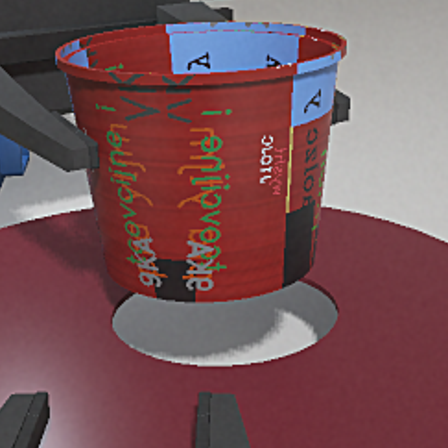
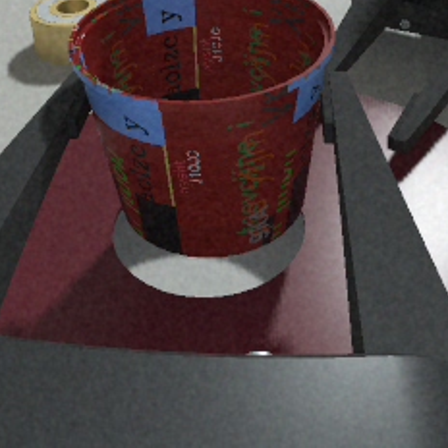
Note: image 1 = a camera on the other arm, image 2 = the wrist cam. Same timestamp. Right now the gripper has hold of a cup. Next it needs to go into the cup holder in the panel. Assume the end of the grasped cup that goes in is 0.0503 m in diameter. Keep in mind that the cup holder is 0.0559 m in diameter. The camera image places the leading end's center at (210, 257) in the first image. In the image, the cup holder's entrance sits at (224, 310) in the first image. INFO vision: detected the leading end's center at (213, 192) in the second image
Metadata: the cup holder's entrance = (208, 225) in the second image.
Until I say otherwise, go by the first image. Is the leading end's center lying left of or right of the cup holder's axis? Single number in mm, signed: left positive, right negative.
3

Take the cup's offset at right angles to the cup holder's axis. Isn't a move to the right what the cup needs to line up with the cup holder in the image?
Yes

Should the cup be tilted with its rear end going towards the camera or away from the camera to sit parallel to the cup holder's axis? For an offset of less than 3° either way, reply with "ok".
ok
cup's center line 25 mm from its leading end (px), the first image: (206, 157)
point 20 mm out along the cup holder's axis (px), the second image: (203, 172)
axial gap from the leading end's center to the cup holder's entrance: 14 mm
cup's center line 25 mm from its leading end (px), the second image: (207, 118)
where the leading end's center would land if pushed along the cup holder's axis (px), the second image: (216, 229)
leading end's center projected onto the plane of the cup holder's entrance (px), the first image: (213, 309)

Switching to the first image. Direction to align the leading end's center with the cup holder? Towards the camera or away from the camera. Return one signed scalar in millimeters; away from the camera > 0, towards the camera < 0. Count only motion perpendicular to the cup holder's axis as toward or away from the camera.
0

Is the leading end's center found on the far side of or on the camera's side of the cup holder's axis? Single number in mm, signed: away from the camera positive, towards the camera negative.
0
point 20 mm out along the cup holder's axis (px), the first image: (221, 234)
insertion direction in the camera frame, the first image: [0.04, 0.91, 0.40]

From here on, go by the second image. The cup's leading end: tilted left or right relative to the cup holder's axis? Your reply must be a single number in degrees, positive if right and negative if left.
0.2

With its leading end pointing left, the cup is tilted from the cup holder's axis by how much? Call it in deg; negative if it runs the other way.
-0.2

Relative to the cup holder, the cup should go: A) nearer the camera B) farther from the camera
B

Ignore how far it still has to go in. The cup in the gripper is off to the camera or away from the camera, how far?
To the camera, 2 mm.
